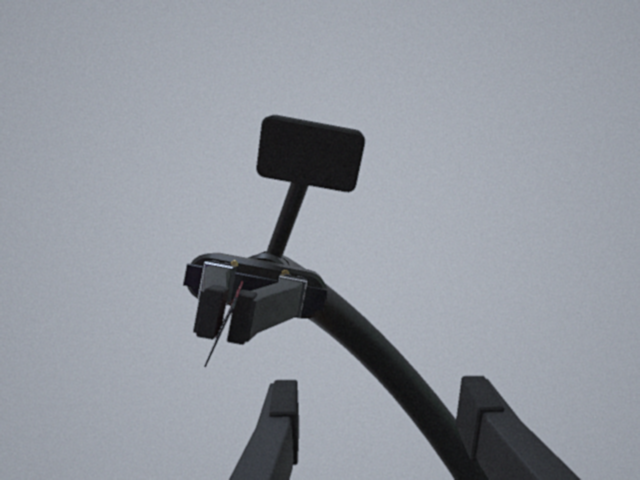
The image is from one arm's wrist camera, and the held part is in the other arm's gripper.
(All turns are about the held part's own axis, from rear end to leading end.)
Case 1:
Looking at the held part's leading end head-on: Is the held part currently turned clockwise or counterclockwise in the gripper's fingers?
clockwise
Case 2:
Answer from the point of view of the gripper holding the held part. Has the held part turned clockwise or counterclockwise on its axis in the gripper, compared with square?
counterclockwise
